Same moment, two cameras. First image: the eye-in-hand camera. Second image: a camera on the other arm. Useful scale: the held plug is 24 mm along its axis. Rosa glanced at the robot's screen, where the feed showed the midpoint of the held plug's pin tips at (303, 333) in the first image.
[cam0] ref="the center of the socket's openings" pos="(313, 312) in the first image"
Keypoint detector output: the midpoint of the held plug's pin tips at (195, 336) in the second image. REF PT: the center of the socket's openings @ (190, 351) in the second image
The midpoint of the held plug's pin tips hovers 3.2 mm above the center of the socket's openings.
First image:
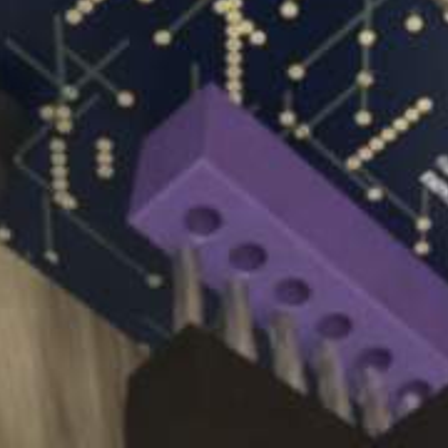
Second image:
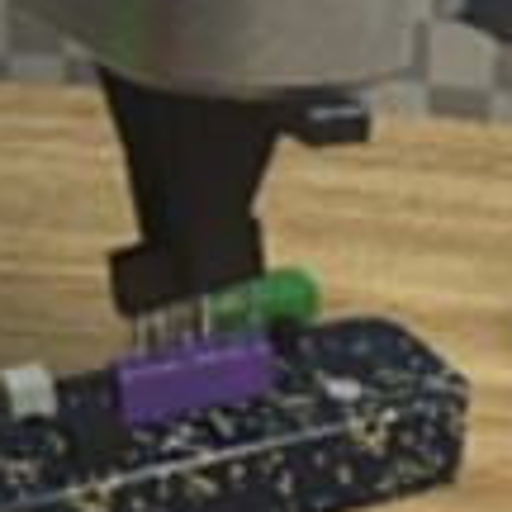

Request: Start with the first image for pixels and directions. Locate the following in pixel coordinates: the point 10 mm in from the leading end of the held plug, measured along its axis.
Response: (322, 442)
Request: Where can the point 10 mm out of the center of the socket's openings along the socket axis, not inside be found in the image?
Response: (317, 411)
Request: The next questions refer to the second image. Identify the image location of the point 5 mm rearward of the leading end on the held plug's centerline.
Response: (193, 316)
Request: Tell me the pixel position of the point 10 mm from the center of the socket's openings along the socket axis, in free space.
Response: (189, 308)
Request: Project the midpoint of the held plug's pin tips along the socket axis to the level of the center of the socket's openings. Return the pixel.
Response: (196, 350)
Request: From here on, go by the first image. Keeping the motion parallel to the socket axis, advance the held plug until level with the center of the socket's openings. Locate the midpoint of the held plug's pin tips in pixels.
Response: (302, 304)
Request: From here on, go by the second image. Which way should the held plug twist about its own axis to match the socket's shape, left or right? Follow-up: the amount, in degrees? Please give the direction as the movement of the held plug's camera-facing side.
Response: left, 1°
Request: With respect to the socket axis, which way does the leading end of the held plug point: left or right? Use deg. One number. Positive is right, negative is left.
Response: 4
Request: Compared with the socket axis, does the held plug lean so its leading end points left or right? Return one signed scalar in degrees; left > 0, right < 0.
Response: -4
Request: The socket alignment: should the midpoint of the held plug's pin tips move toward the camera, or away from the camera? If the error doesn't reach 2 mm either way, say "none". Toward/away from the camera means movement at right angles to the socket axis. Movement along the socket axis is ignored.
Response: none
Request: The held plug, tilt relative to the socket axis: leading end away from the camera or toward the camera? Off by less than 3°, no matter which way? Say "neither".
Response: away
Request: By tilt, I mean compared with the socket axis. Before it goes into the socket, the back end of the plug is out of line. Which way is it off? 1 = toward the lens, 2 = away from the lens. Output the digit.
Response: 1
